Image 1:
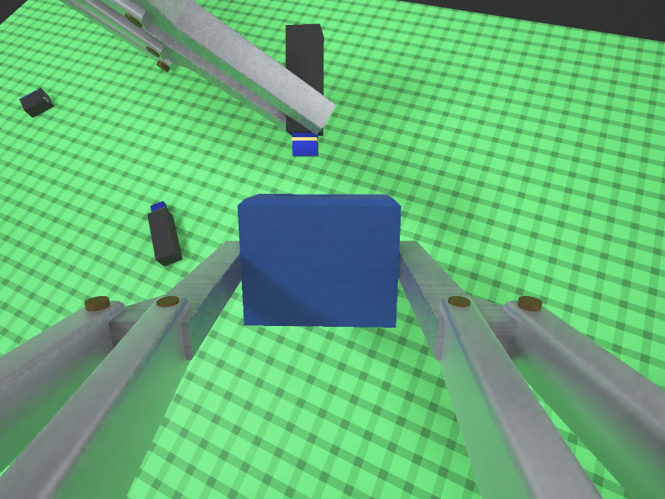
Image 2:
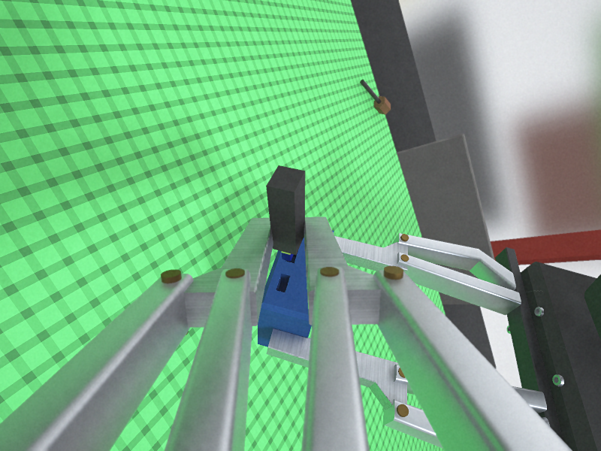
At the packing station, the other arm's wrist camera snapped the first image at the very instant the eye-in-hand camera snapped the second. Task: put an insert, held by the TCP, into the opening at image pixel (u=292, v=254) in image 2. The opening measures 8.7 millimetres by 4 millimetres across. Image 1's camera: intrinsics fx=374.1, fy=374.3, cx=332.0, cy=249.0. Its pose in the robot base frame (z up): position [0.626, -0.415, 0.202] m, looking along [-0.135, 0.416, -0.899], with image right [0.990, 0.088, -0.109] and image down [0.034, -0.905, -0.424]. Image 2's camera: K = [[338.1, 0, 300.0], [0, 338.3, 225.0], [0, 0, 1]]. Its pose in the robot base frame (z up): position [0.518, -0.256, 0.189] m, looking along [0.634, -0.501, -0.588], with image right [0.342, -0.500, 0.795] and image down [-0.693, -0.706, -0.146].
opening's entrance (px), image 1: (331, 195)
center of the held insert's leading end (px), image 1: (305, 156)
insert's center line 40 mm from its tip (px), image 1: (305, 33)
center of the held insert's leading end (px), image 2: (289, 253)
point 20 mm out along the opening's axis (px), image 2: (295, 227)
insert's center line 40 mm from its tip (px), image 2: (286, 179)
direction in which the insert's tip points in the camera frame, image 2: [0.01, 0.67, 0.74]
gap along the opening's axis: 13.4 mm
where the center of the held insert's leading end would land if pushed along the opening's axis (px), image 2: (287, 270)
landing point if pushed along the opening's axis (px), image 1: (305, 195)
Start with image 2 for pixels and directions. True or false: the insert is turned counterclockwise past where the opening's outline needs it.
False
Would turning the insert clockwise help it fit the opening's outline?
No.
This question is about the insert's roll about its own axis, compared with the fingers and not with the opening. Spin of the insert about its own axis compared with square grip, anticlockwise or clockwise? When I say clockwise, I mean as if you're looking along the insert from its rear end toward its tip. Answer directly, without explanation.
clockwise
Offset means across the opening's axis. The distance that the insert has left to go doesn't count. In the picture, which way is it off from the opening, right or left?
left
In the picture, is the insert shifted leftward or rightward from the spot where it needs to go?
It's shifted leftward.
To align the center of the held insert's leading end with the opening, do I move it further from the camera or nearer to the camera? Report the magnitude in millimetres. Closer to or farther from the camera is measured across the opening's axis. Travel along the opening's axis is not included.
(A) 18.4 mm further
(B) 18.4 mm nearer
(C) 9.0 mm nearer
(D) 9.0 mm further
D
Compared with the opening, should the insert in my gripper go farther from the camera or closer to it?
It should go farther from the camera.
